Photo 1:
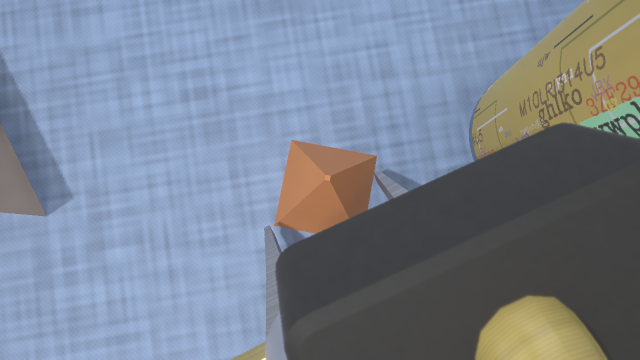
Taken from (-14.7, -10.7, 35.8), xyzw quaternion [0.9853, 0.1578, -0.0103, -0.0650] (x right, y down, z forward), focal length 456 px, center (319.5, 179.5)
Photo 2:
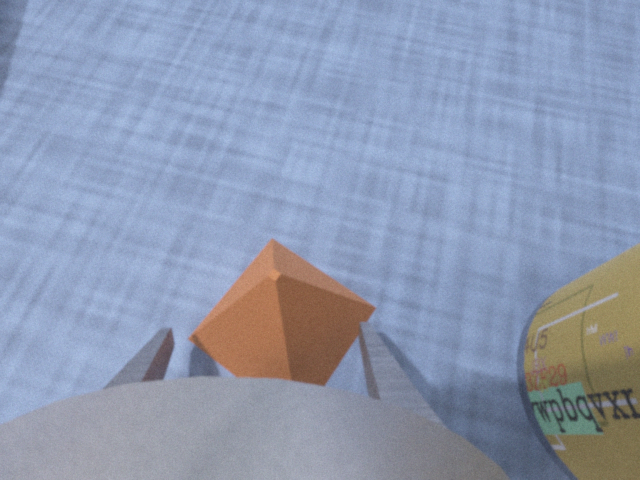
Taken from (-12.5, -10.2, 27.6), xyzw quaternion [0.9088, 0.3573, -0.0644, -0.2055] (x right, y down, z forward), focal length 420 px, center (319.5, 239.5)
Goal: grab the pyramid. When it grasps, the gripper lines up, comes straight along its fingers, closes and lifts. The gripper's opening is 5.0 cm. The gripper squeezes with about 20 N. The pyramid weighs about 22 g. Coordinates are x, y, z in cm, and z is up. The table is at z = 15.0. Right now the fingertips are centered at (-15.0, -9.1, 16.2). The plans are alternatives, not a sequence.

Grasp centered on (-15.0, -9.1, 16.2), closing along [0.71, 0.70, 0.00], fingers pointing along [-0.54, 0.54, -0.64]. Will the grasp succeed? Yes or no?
No

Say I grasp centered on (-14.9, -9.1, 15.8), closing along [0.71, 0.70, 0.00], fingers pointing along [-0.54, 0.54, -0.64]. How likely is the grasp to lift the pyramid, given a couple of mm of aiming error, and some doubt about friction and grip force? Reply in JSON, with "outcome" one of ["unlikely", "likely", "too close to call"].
{"outcome": "unlikely"}
